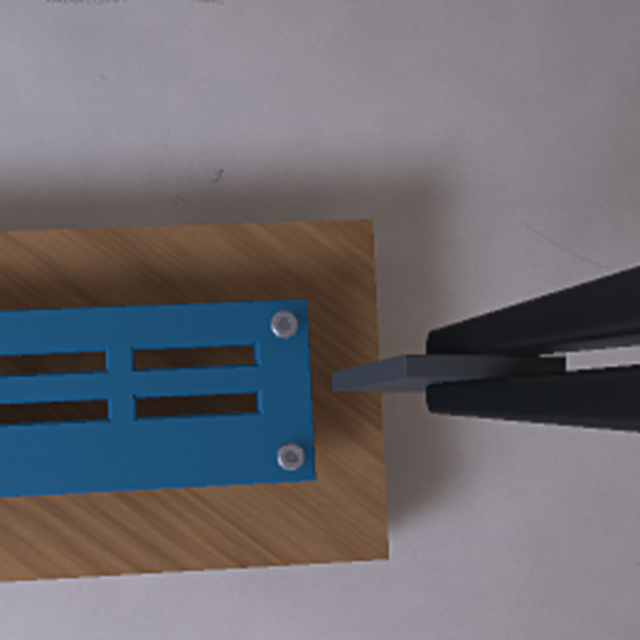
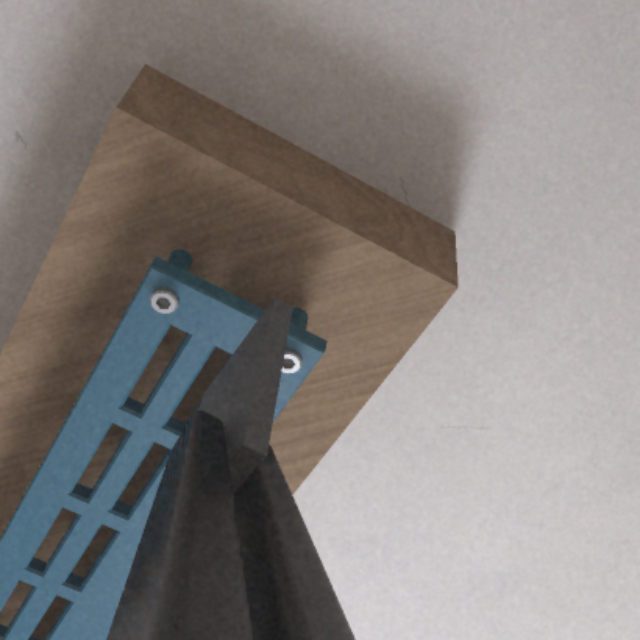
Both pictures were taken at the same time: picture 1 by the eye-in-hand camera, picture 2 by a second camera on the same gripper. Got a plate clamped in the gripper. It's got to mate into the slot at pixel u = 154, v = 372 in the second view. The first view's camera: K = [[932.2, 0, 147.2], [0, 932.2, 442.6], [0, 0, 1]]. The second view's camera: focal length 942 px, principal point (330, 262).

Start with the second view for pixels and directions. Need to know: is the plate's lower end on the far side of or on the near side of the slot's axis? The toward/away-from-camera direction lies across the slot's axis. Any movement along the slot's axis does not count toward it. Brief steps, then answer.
Leading end at (246, 352), slot at (154, 372)
Gap along the axis ≈ 23.9 mm
Pushed straight in, it lands at (265, 275)
Its miss has a component of 125.9 px to the near side
Scale that way ≈ 3.9 px/mm
Offset = 125.9 / 3.9 = 32.3 mm
Answer: near side
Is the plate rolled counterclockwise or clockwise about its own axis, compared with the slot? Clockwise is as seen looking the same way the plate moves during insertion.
clockwise
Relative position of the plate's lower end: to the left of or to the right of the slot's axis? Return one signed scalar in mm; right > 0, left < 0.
+15.3
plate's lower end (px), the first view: (397, 382)
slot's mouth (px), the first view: (196, 355)
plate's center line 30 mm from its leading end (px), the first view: (469, 369)
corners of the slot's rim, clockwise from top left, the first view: (134, 348), (256, 343), (257, 363), (135, 368)
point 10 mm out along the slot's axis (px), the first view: (202, 351)
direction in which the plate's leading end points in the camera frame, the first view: [-0.11, 0.00, 0.99]
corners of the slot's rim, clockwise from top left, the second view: (169, 326), (188, 335), (139, 415), (121, 407)
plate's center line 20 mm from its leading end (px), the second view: (228, 429)
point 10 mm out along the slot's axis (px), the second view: (142, 404)
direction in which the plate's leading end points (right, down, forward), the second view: [0.06, -0.51, 0.86]
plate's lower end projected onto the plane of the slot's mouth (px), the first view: (359, 390)
